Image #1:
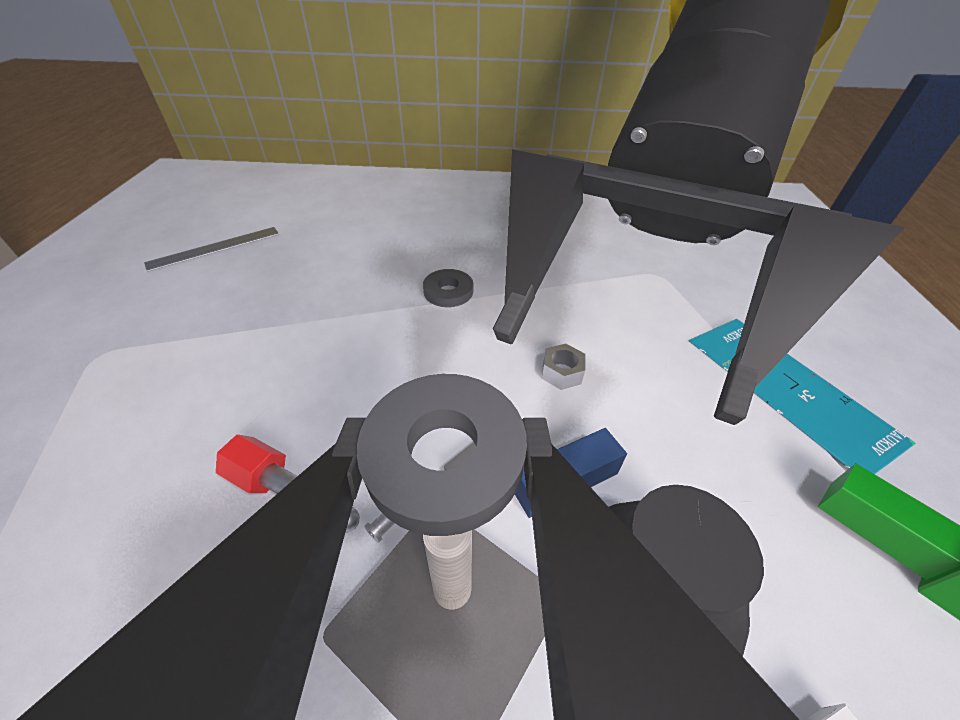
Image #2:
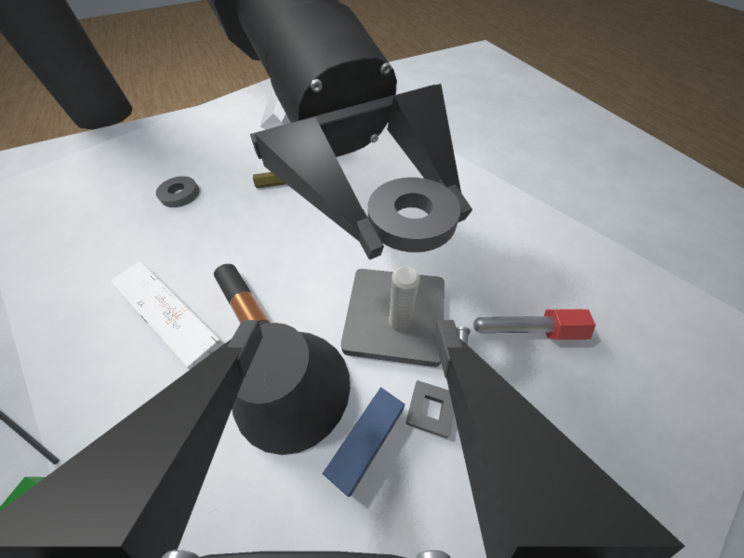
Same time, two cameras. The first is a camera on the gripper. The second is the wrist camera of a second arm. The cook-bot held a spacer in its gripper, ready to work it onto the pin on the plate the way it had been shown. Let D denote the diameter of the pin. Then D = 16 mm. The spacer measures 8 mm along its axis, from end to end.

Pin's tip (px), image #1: [447, 530]
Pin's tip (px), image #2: [406, 275]
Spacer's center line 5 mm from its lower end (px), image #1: [443, 445]
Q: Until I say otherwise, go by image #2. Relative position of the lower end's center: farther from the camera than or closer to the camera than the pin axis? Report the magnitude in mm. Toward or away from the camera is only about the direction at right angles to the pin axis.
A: 0.6 mm closer
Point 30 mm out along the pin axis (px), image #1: [443, 485]
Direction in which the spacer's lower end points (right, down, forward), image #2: [0.02, 0.59, 0.81]
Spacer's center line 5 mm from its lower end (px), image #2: [413, 211]
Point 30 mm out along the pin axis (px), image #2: [410, 240]
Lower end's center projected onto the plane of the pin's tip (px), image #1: [450, 530]
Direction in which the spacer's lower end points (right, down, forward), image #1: [0.00, 0.67, 0.74]
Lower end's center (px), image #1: [444, 456]
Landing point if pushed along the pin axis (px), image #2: [404, 276]
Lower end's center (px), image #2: [412, 219]
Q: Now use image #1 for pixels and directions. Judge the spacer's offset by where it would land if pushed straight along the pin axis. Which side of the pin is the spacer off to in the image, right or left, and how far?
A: Right, 0.9 mm
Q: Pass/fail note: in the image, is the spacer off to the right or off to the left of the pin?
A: Off to the right
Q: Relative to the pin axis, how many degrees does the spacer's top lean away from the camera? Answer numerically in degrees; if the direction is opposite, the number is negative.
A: -2
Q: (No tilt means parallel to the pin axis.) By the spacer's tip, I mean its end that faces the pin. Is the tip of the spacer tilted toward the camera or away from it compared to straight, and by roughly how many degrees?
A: Away from the camera, 2°
